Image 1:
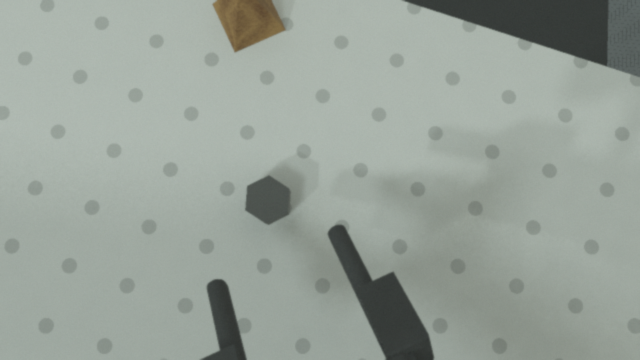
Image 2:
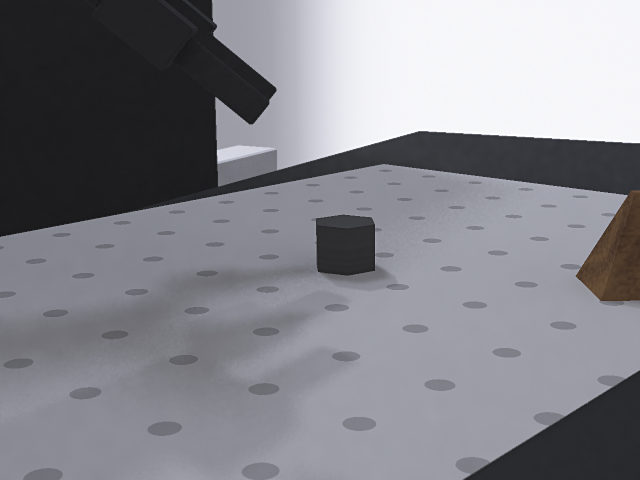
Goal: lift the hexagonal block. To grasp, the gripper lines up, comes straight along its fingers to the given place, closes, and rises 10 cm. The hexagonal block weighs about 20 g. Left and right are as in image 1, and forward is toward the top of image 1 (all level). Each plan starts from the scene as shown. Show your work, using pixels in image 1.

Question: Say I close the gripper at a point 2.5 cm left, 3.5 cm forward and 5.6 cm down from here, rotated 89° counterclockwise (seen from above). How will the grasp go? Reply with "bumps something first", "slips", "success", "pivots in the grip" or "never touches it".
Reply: Open fingertips: (231, 164) and (266, 250)
Their height above the table: 3.3 cm
Way in: clear.
Between the pads: nothing. They close 0.1 cm to the side of it.
Answer: never touches it

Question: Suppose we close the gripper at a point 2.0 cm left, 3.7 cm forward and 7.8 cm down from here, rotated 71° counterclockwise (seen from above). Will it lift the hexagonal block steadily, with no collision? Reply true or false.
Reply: Open fingertips: (255, 163) and (261, 250)
Their height above the table: 1.1 cm
Way in: clear.
The fingers overlap it by 2.9 cm from their tips.
Width at the pads: 3.5 cm
Once gripped, the pads press on it head-on.
Weight: about 20 g
Center of mass: (268, 200)
The pads can hold that.
Answer: true

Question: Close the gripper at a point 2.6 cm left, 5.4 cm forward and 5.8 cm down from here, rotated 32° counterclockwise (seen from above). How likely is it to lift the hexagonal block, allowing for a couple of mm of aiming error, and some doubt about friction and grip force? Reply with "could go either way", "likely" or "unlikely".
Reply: Open fingertips: (220, 219) and (273, 143)
Their height above the table: 3.1 cm
Way in: clear.
The fingers overlap it by 0.2 cm from their tips.
They meet a corner or a slope.
That's too steep for friction to hold.
Answer: unlikely

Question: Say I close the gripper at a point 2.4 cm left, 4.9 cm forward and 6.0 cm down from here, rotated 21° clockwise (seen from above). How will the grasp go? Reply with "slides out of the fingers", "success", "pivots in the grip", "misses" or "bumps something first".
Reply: Open fingertips: (204, 191) and (296, 185)
Their height above the table: 2.8 cm
Way in: clear.
The fingers overlap it by 0.6 cm from their tips.
They meet a corner or a slope.
That's too steep for friction to hold.
Answer: slides out of the fingers

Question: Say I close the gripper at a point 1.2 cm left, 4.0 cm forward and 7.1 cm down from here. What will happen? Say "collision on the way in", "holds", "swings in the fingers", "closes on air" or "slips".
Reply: Open fingertips: (227, 220) and (309, 183)
Their height above the table: 1.7 cm
Way in: clear.
The fingers overlap it by 1.7 cm from their tips.
Width at the pads: 3.5 cm
Once gripped, the pads press on it about 15° from head-on.
Weight: about 20 g
Center of mass: (268, 200)
The pads can hold that.
Answer: holds

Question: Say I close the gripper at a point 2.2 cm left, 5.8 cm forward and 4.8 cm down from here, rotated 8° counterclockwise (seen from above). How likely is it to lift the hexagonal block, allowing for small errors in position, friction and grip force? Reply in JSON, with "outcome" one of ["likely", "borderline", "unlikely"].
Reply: Open fingertips: (211, 198) and (292, 148)
Their height above the table: 4.1 cm
Way in: clear.
Between the pads: nothing. They close 1.1 cm to the side of it.
Answer: {"outcome": "unlikely"}
